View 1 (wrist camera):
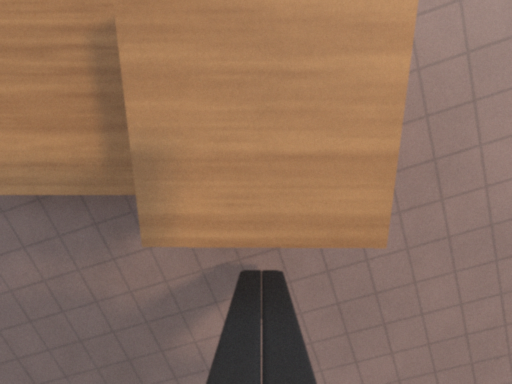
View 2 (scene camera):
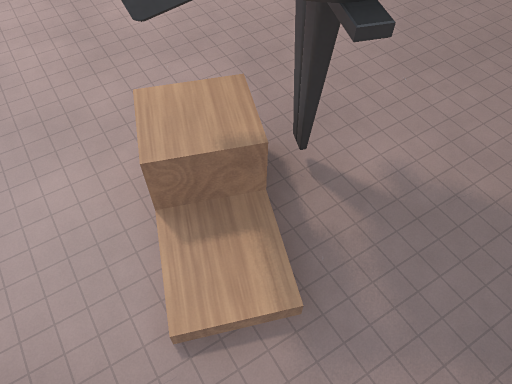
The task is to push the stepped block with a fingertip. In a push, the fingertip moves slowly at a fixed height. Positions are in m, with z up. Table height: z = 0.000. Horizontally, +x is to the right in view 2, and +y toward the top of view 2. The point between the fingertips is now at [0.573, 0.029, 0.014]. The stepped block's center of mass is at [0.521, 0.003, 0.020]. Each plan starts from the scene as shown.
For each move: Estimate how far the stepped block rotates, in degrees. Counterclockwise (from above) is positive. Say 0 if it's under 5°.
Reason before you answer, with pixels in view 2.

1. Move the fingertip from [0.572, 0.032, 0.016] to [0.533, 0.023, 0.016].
Center of mass: [206, 169]
Path: [297, 135] to [230, 146]
Looking along the push, its line passes 0.016 m right of the center of mass.
Pushing on the right turns it counterclockwise.
Answer: 7

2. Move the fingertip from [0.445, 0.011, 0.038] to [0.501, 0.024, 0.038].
Center of mass: [206, 169]
Path: [52, 133] to [166, 116]
Looking along the push, its line passes 0.025 m left of the center of mass.
Pushing on the left turns it clockwise.
Answer: -10

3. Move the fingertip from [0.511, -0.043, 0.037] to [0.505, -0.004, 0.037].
Center of mass: [206, 169]
Path: [172, 225] to [169, 157]
Looking along the push, its line passes 0.017 m left of the center of mass.
Pushing on the left turns it clockwise.
Answer: -13

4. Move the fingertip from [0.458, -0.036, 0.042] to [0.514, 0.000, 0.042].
Center of mass: [206, 169]
Path: [48, 204] to [187, 145]
Looking along the push, its line passes 0.001 m left of the center of mass.
That leaves almost no lever to turn it.
Answer: 0

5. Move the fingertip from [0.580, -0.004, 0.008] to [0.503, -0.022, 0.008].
Center of mass: [206, 169]
Path: [314, 193] to [169, 221]
Looking along the push, its line passes 0.020 m left of the center of mass.
Pushing on the left turns it clockwise.
Answer: -43
